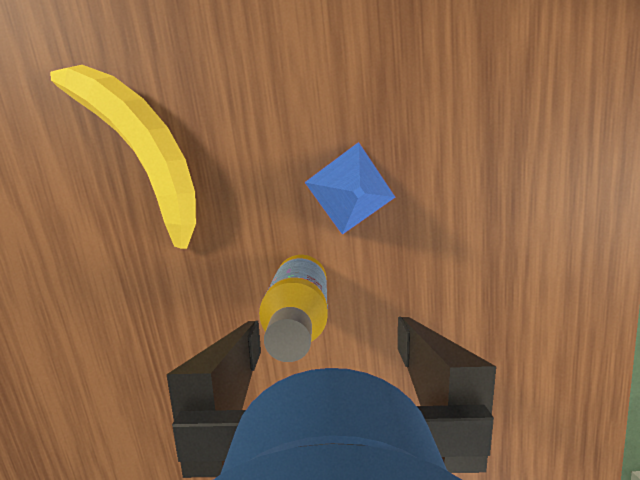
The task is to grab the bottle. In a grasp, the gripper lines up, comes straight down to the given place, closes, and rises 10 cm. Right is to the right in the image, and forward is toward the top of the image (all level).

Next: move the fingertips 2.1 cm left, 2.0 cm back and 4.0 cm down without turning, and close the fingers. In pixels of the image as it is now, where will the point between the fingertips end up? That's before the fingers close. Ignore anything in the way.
[295, 330]

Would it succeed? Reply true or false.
true

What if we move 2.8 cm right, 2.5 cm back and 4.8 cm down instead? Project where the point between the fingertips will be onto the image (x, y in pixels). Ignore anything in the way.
[367, 332]

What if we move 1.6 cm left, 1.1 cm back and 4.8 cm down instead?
[303, 313]
